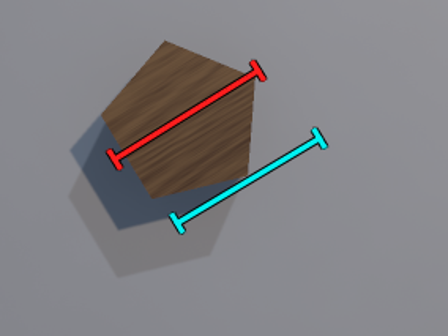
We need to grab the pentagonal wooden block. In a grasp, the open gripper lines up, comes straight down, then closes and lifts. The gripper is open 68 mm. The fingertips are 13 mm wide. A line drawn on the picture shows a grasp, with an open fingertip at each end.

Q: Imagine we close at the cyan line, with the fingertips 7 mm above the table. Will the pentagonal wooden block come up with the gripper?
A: No
